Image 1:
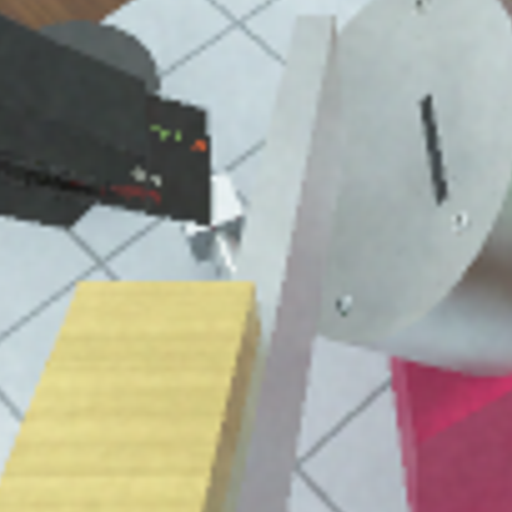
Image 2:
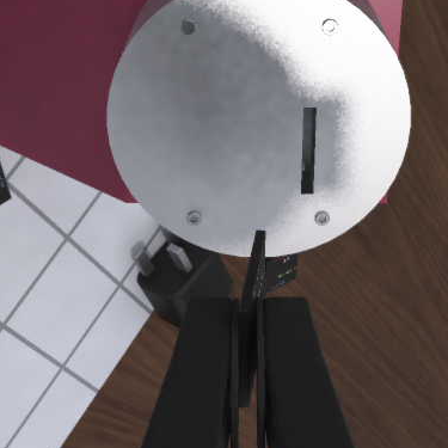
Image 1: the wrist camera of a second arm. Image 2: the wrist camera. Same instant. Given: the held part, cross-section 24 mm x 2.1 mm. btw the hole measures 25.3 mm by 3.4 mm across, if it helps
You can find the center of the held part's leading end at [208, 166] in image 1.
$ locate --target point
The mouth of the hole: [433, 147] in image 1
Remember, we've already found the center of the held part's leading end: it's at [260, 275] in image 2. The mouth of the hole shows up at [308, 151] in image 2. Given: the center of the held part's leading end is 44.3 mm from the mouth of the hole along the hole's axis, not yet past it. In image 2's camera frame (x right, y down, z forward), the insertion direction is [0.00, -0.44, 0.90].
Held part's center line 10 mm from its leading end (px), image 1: [156, 154]
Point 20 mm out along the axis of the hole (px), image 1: [355, 117]
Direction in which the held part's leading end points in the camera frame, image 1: [0.78, 0.24, 0.57]
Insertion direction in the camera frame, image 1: [0.71, 0.31, 0.63]
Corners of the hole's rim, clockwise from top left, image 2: [303, 107], [316, 107], [313, 193], [300, 193]
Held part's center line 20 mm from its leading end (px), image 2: [250, 325]
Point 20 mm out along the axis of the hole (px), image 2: [313, 184]
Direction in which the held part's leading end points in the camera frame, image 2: [0.12, -0.45, 0.89]
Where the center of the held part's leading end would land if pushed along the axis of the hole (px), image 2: [258, 189]
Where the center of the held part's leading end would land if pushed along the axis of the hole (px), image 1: [397, 228]
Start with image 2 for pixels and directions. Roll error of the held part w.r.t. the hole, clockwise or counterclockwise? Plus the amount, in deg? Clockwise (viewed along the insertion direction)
0°
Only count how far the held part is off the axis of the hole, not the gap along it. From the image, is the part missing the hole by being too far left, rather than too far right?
Yes
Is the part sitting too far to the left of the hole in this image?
Yes
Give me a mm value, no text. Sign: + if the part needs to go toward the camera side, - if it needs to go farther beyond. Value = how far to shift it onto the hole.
10
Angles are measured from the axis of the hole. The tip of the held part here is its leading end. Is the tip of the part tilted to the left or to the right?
The tip is tilted to the right.
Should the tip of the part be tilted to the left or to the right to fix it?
The tip should be tilted to the left.
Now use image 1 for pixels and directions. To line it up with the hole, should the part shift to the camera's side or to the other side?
the camera's side
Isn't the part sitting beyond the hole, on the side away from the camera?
Yes
